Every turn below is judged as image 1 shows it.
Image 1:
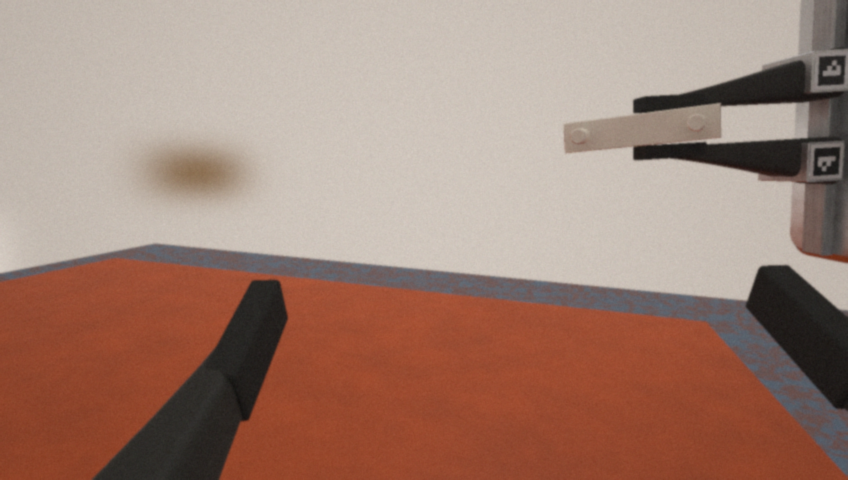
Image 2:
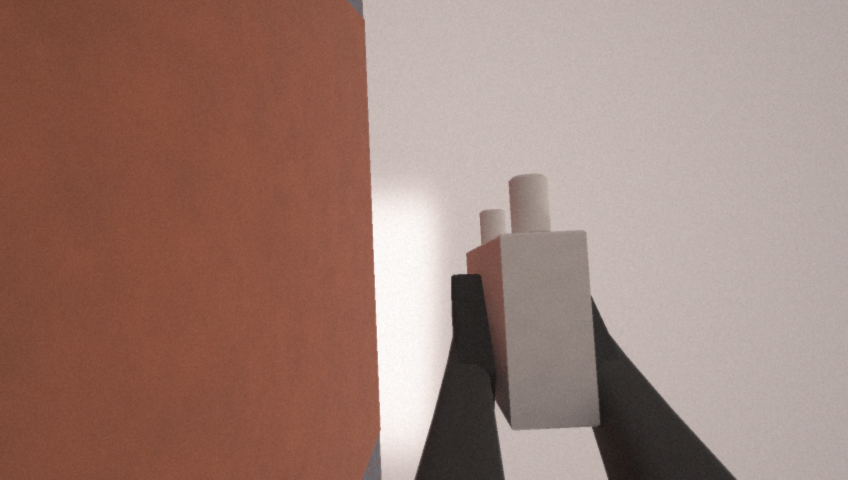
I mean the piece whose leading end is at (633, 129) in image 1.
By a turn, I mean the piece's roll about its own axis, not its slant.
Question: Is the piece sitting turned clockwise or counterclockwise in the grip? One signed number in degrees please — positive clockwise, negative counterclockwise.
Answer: -2
